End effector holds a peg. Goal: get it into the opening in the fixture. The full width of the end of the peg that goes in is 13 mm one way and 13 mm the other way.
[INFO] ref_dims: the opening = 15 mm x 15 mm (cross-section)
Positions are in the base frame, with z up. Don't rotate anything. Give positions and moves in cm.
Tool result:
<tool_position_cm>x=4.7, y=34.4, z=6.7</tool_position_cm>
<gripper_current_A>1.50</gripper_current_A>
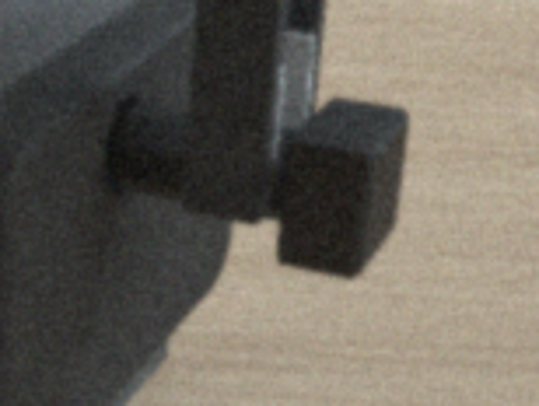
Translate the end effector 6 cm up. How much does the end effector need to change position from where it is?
x=0.0, y=0.0, z=6.0
